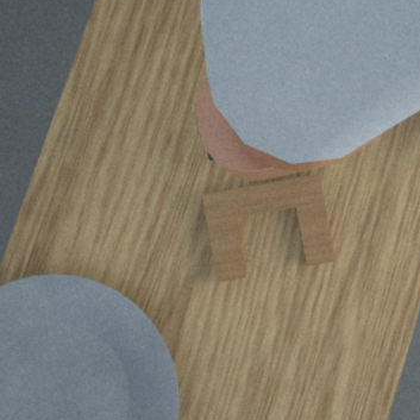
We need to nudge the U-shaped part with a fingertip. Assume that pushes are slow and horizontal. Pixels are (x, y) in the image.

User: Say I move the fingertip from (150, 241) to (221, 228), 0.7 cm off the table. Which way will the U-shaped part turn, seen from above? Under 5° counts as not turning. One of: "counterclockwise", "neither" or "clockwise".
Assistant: neither

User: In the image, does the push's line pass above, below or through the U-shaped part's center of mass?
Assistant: Through it

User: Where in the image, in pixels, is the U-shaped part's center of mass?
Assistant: (267, 219)
